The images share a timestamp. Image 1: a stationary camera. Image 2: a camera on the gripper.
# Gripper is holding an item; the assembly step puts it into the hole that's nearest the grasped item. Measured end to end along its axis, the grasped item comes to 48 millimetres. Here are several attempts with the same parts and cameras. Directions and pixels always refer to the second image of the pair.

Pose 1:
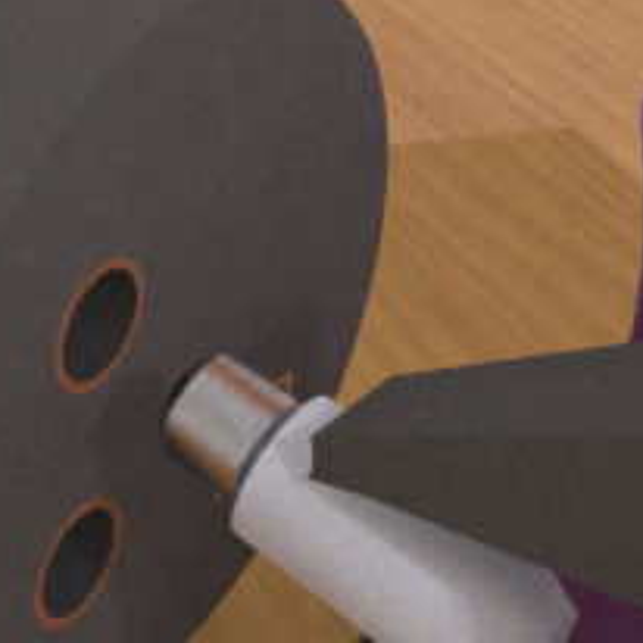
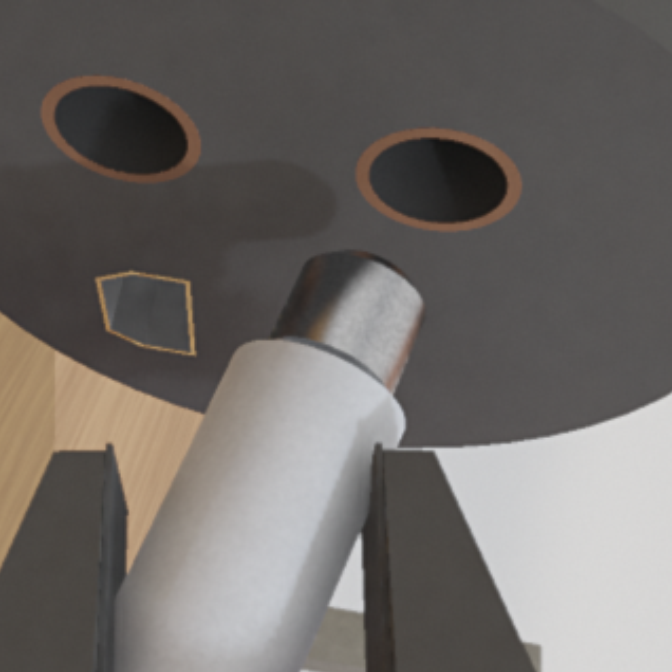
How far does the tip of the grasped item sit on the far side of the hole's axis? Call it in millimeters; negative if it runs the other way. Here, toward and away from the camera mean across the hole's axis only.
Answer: 2

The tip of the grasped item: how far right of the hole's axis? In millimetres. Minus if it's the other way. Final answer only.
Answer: -5

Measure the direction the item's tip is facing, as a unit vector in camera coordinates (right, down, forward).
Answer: [0.40, -0.86, 0.31]

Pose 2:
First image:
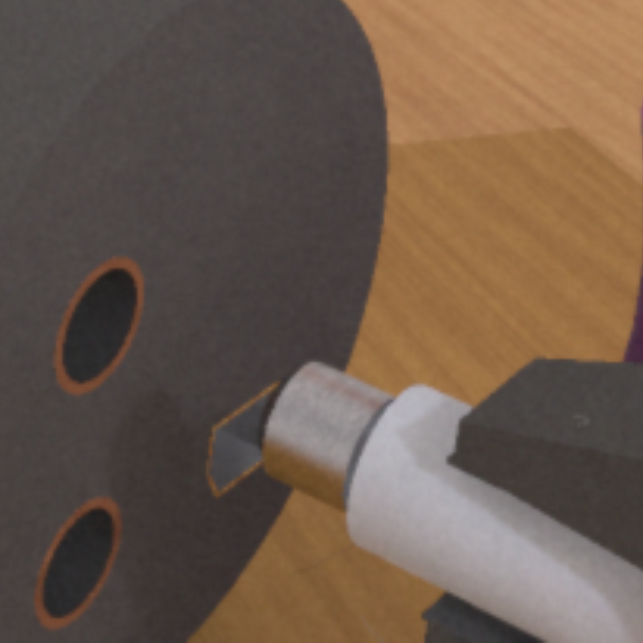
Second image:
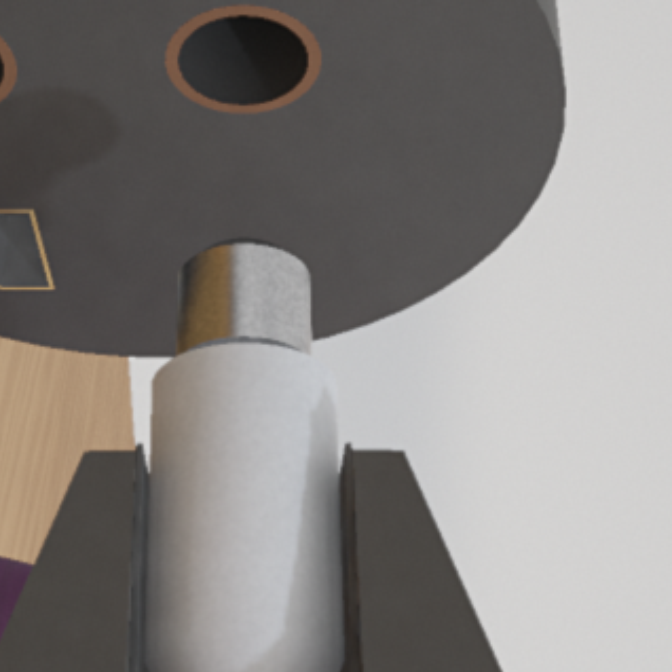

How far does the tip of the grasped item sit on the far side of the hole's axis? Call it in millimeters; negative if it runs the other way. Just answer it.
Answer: 0

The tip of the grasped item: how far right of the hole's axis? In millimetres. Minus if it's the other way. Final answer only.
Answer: 0

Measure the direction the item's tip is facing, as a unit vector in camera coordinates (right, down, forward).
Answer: [0.00, -0.94, 0.35]

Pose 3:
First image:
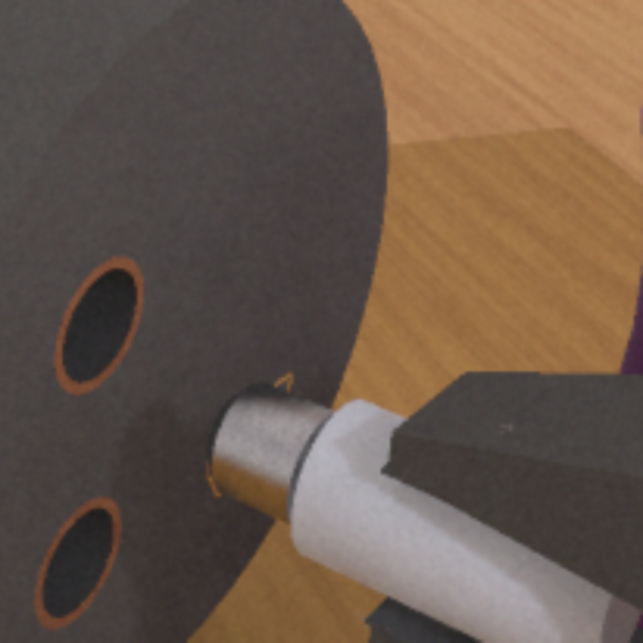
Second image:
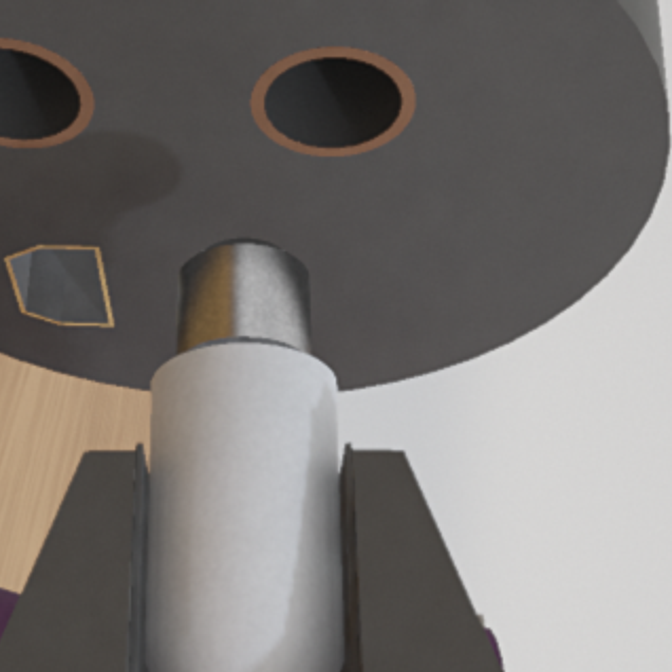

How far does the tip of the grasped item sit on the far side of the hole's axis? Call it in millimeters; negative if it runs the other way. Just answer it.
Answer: 4

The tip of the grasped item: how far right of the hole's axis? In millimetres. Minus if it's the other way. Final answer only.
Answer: -9

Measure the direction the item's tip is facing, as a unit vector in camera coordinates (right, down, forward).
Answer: [0.00, -0.94, 0.35]

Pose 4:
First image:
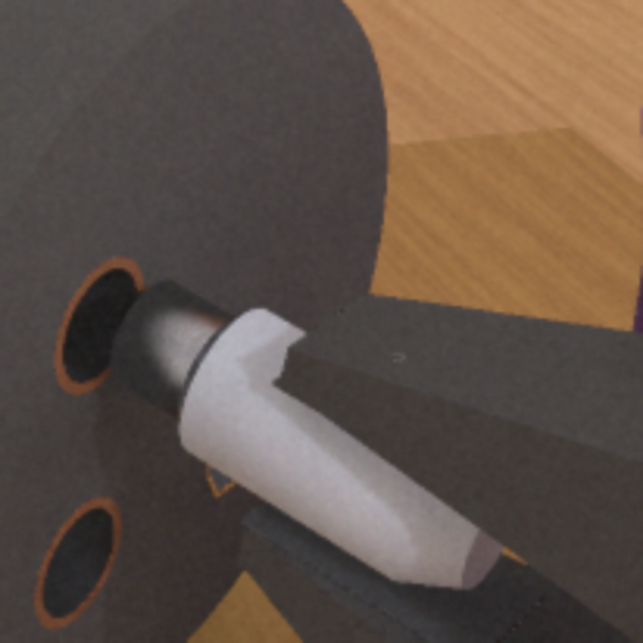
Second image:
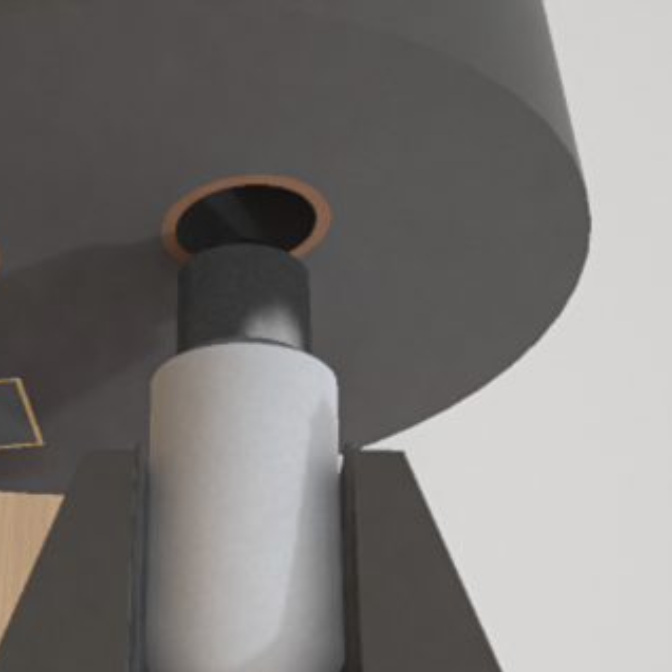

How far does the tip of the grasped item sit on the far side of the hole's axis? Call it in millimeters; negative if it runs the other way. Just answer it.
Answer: 4

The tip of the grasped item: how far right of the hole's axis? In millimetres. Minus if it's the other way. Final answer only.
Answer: -1

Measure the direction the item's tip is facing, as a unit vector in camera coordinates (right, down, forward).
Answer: [0.00, -0.94, 0.35]

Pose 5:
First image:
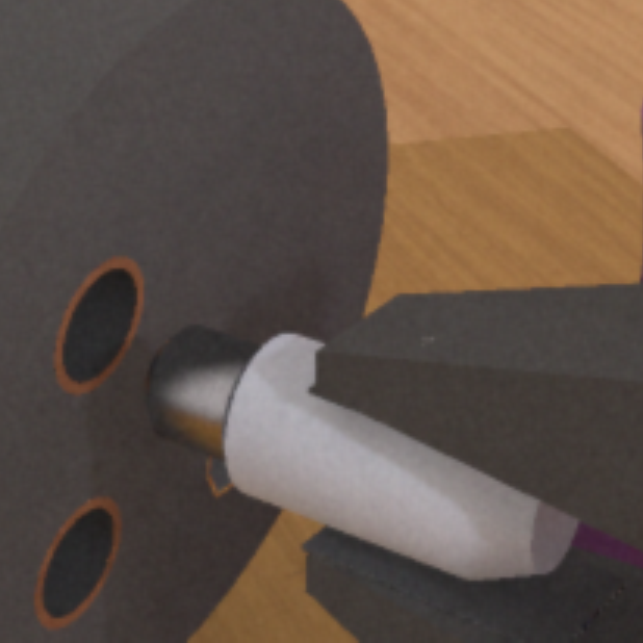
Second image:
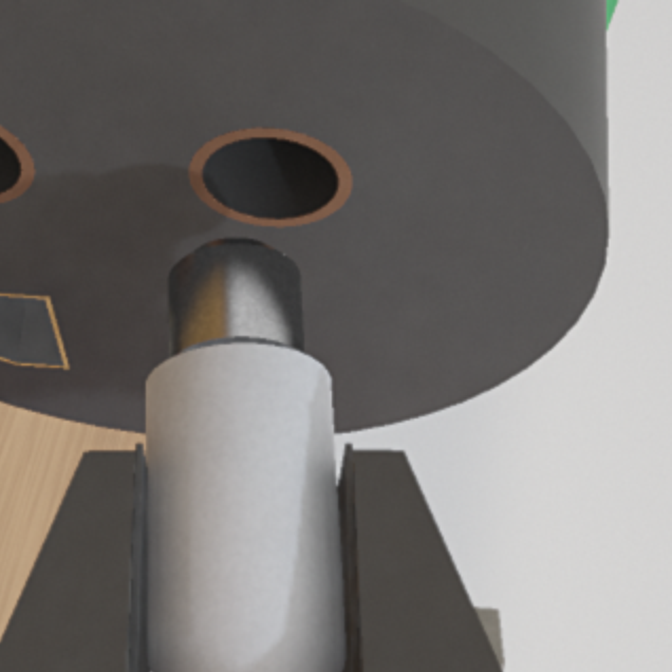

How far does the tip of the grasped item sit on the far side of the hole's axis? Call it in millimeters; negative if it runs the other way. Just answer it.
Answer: 1

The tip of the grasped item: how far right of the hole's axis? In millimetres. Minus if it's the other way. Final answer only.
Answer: -3

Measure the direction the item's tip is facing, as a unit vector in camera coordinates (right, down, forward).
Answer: [-0.03, -0.94, 0.34]

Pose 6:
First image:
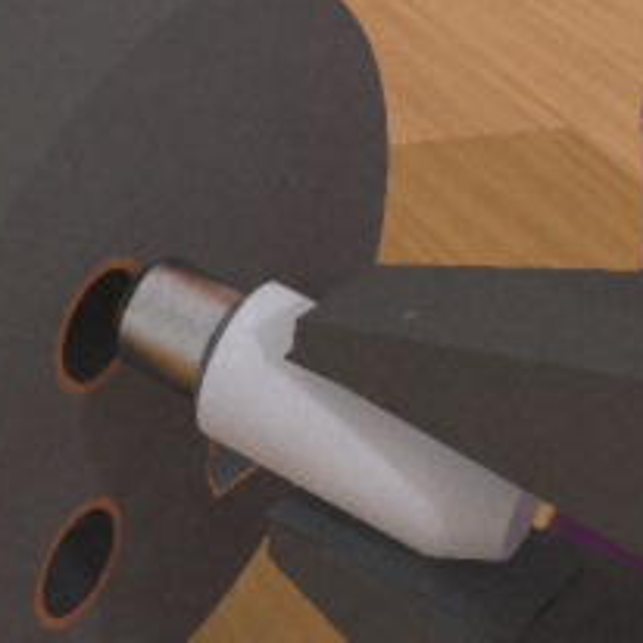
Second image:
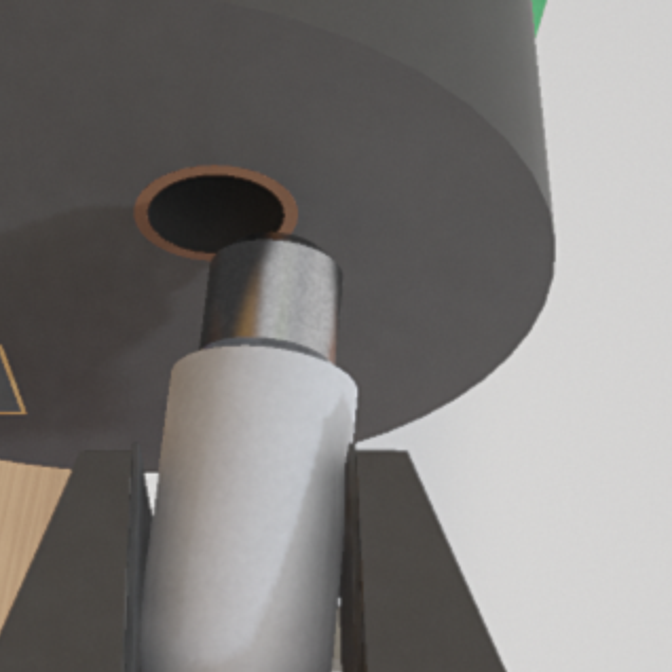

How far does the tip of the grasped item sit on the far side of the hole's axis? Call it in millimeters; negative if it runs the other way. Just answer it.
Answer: -2

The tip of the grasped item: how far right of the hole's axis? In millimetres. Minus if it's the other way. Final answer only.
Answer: 6

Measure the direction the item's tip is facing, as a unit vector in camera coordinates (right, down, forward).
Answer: [0.11, -0.96, 0.27]
